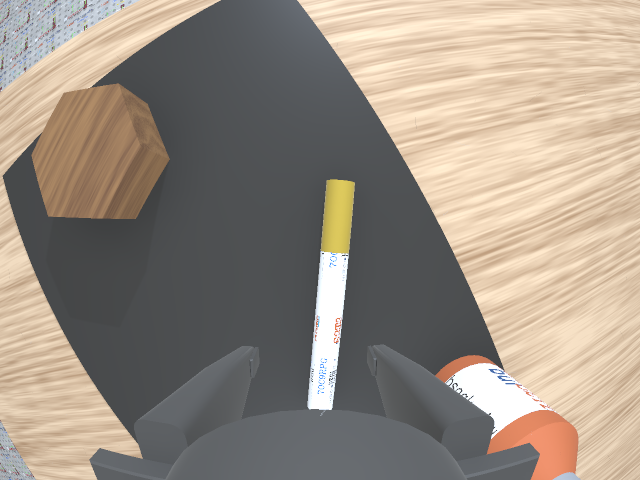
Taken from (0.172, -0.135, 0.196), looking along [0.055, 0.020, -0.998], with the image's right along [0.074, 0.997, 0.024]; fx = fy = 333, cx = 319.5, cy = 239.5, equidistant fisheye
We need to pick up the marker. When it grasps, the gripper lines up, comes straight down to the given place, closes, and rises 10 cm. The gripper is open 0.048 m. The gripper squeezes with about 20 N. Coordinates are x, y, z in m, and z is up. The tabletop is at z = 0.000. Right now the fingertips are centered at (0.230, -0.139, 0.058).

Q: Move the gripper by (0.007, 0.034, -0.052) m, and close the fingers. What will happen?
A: A finger hits the marker on the way in.

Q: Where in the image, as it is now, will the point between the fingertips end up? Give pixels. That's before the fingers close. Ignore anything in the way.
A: (369, 327)

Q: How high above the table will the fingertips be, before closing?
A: 0.006 m

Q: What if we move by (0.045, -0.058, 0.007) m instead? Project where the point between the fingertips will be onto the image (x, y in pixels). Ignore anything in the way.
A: (203, 445)

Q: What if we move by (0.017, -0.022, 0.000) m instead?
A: (267, 391)

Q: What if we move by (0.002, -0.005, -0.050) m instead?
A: (305, 326)

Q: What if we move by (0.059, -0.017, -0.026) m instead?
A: (291, 430)

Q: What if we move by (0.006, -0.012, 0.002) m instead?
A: (286, 370)

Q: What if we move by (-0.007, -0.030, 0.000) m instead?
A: (244, 343)

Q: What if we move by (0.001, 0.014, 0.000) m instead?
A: (344, 354)
